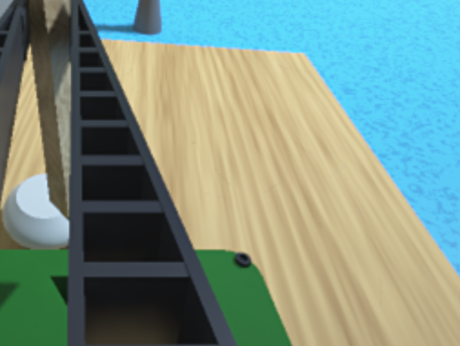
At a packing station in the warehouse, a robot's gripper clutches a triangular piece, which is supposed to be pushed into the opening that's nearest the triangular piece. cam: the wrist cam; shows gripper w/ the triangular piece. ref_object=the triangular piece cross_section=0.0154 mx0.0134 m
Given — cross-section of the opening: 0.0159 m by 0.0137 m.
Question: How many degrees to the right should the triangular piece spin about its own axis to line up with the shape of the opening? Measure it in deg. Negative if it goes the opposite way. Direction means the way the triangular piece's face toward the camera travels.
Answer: 0
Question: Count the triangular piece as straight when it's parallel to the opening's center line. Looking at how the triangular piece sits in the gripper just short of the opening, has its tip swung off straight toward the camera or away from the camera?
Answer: Its tip has swung 12° toward the camera.
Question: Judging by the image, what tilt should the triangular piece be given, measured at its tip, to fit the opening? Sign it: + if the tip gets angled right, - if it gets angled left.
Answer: -6°
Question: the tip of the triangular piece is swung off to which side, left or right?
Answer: right
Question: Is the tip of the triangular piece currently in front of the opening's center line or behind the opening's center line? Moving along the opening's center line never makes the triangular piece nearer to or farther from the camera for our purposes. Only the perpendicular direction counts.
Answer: Behind
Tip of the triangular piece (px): (69,206)
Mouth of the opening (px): (70,286)
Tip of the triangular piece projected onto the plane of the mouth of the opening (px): (70,269)
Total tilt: 13°
